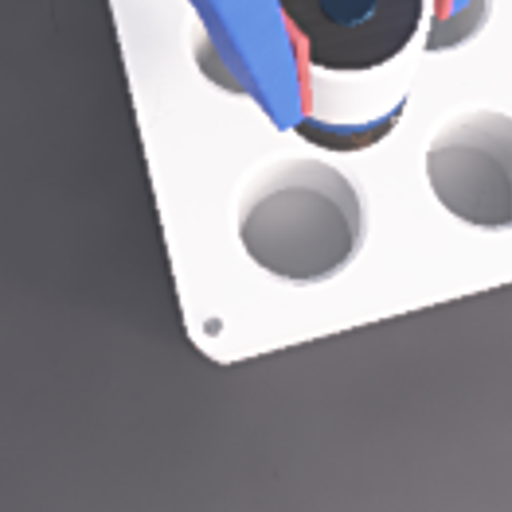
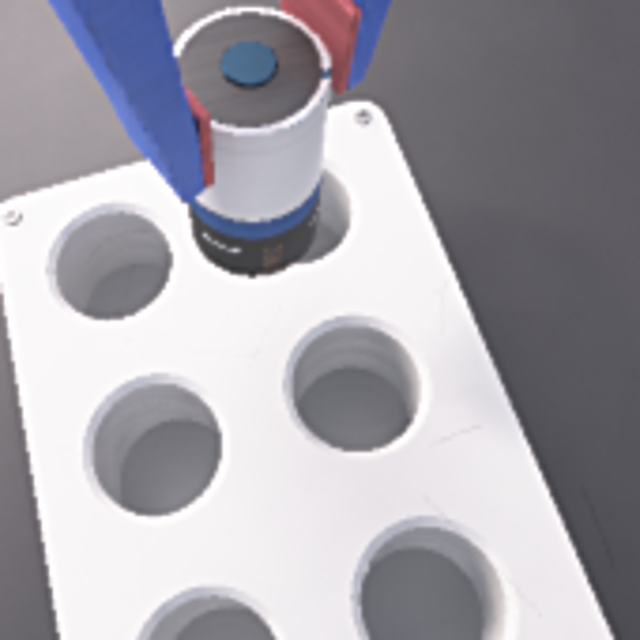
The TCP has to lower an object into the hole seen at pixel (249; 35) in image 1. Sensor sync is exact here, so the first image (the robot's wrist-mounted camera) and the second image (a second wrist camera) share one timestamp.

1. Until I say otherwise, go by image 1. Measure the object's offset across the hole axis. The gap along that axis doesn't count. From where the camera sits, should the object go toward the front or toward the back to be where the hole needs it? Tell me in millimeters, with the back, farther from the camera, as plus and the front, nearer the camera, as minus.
+24.4 mm
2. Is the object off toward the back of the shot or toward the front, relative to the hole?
Toward the front
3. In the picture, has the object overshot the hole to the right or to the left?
It has overshot to the right.
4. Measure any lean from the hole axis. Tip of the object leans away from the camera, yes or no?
Yes
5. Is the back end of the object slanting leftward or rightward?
It slants leftward.
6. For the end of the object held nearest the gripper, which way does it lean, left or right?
left
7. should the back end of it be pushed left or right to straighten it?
right
